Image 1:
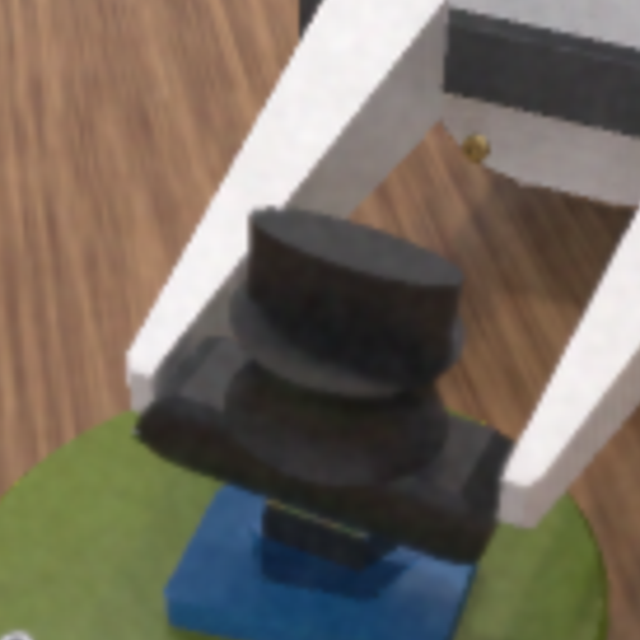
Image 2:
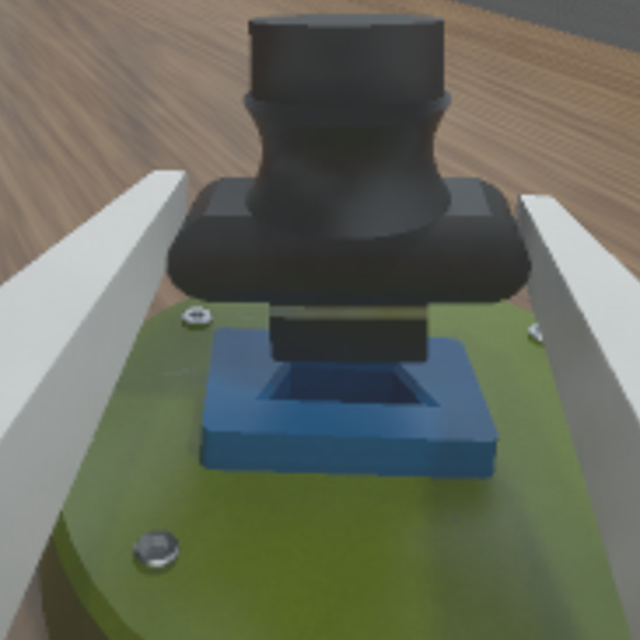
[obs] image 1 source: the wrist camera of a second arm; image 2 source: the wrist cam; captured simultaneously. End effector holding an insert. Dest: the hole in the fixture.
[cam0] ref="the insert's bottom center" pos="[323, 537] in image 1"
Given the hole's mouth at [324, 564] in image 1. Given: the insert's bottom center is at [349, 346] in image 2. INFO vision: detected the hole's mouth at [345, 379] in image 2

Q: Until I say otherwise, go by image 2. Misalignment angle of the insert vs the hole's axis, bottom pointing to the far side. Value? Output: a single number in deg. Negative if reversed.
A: 1
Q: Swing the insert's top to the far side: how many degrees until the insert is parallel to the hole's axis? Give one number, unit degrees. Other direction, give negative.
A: 1
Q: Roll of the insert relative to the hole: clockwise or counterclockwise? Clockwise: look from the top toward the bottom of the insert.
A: clockwise
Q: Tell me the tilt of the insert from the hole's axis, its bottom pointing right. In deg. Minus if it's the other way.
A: 6
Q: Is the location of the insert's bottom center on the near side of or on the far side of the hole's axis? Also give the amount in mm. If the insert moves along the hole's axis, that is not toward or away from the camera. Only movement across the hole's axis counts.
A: near side, 0.1 mm
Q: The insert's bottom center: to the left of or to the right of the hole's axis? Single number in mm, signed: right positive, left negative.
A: 0.1
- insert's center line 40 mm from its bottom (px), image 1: [351, 279]
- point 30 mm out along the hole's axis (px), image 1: [318, 379]
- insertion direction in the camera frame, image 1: [-0.01, 0.73, 0.69]
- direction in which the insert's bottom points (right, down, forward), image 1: [-0.12, 0.70, 0.70]
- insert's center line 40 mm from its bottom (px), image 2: [346, 53]
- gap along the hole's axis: 4.7 mm
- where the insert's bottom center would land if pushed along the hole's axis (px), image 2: [346, 380]
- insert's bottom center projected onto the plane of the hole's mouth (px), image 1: [324, 563]
